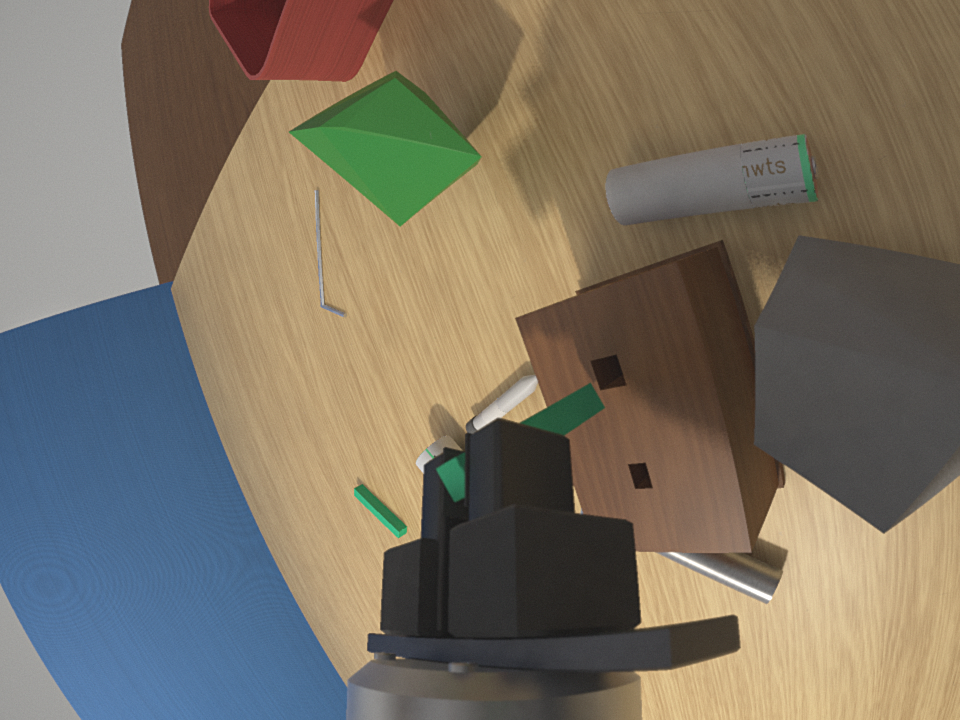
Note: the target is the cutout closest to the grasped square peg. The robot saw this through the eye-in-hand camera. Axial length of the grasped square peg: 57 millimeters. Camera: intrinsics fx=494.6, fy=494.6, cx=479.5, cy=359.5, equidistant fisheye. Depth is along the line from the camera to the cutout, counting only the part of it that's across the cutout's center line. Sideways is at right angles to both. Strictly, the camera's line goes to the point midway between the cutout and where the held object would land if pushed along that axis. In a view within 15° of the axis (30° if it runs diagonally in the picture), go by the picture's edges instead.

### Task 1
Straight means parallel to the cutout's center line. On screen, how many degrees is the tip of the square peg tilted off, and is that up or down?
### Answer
2.0°, down
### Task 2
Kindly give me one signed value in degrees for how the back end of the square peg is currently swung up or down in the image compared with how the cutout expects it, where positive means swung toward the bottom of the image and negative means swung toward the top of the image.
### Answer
-2.0°
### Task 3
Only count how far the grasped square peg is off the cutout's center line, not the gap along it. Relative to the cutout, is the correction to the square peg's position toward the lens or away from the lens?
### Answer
Toward the lens
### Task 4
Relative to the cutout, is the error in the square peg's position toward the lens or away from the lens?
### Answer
Away from the lens
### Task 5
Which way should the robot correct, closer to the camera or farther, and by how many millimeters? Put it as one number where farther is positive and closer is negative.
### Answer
-6 mm
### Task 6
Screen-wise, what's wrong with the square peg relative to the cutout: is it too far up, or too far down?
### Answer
It's too far down on the screen.
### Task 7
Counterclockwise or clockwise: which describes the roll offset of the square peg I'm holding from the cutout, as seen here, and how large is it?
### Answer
Counterclockwise, 16.2°.
